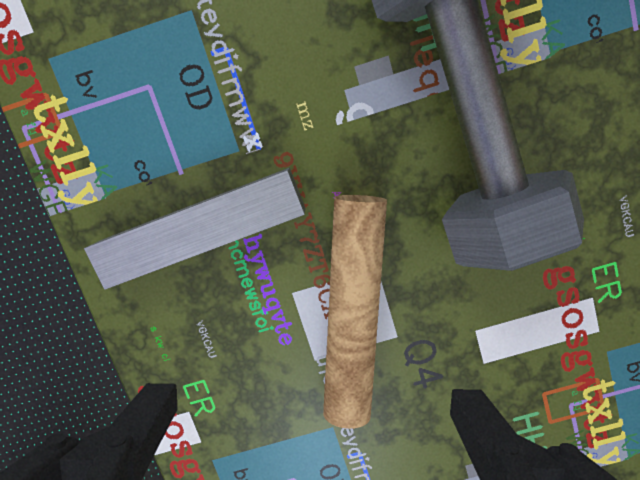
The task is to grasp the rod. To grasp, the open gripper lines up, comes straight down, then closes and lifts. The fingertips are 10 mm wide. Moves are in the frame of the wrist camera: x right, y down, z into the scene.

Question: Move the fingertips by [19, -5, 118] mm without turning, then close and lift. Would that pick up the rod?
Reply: No.
